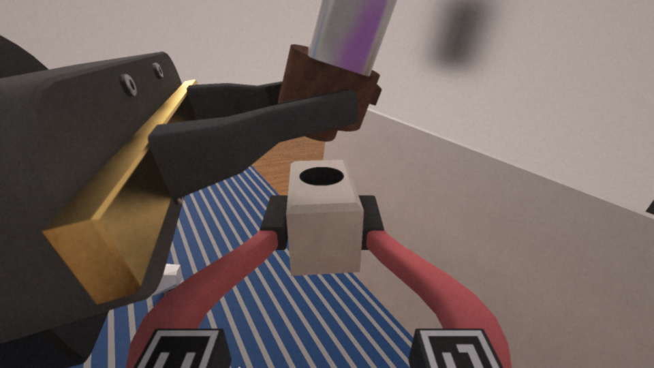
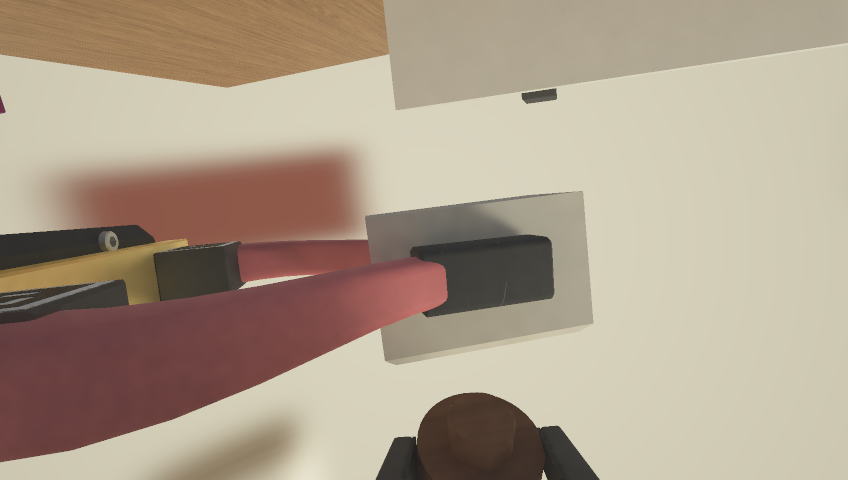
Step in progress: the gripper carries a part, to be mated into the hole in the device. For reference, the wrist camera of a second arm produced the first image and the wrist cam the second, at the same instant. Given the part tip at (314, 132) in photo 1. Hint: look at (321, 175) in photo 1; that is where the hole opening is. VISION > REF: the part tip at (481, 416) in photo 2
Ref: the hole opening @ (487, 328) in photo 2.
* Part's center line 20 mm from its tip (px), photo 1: (330, 78)
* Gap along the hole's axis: 19.9 mm
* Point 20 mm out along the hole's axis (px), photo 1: (321, 128)

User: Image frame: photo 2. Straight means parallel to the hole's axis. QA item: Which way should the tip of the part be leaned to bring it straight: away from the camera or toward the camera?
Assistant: The tip should be leaned 16° away from the camera.

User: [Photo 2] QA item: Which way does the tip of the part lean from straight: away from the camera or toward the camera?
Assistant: The tip leans 16° toward the camera.
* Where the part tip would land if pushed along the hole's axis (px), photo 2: (472, 335)
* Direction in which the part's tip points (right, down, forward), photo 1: [-0.30, 0.83, 0.47]

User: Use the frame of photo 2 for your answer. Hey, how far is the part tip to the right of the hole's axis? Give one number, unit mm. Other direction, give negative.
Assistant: -3.7

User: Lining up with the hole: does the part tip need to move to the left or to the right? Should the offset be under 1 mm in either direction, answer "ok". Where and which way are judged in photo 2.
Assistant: Right
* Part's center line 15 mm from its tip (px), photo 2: (478, 460)
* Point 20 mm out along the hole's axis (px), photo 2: (496, 406)

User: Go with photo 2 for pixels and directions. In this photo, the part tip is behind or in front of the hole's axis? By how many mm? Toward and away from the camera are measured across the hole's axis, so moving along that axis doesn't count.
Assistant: 3.8 mm in front

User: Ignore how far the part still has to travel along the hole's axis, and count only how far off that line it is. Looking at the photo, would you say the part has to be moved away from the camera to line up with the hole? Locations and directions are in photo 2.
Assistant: Yes

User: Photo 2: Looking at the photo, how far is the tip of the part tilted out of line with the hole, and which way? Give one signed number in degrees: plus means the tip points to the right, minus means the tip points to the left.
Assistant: 8°

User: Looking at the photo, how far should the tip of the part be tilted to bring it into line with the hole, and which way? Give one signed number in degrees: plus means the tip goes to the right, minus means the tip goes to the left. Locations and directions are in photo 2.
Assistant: -8°
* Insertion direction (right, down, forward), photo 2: [-0.12, -0.99, -0.10]
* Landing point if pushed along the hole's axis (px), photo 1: (315, 180)
